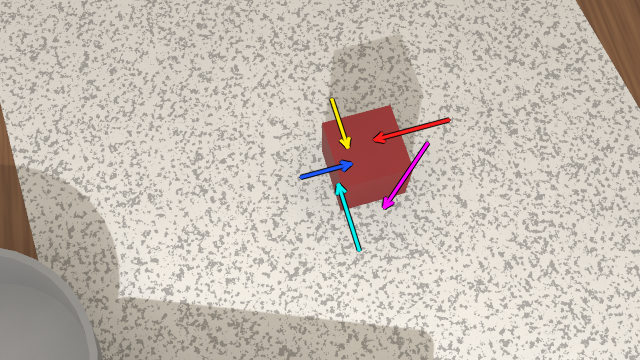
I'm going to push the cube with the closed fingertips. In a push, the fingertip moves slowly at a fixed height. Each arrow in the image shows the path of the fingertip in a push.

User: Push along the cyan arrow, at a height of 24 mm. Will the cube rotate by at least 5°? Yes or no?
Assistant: Yes
